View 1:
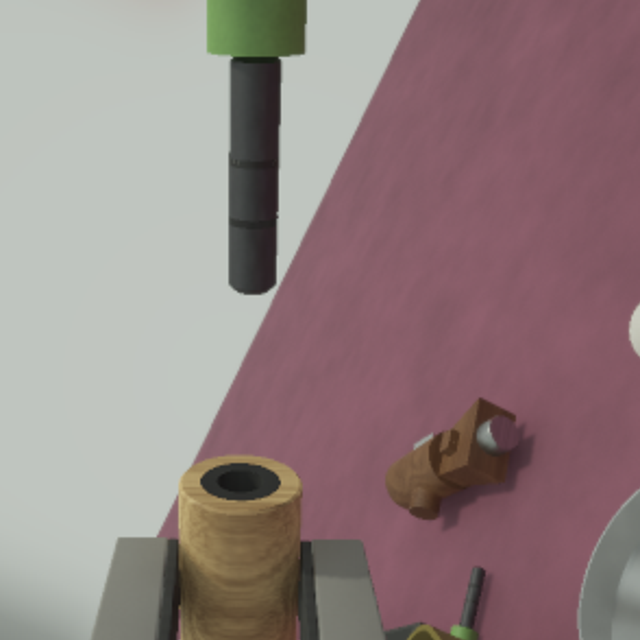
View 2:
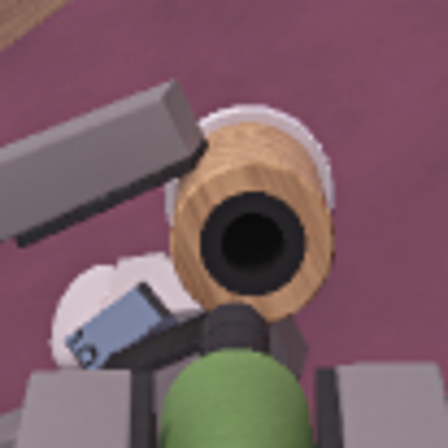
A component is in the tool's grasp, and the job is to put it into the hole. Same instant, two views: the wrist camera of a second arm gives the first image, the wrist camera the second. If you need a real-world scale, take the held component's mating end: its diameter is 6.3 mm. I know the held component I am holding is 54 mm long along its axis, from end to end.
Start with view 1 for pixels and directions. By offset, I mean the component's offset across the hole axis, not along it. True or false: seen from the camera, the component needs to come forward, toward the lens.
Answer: False
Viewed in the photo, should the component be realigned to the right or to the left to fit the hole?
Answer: Left
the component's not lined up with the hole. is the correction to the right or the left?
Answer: to the left
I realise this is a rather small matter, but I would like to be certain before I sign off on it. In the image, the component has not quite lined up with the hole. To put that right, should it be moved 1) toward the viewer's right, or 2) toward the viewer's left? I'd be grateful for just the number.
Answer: 2
